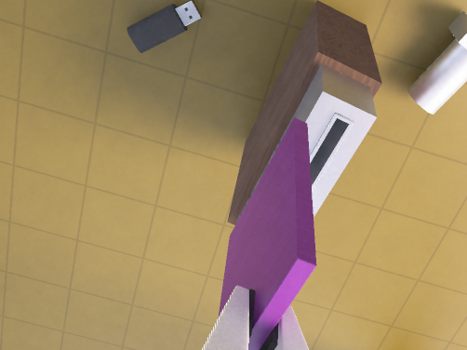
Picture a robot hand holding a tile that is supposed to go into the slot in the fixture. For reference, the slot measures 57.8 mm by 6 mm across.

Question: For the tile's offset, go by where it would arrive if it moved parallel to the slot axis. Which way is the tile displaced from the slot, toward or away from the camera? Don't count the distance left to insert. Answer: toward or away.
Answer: toward
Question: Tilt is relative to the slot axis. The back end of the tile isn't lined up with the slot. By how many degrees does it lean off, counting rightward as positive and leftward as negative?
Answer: +2°
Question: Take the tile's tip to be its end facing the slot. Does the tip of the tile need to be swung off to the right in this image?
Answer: Yes.
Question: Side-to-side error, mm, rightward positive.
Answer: -18 mm
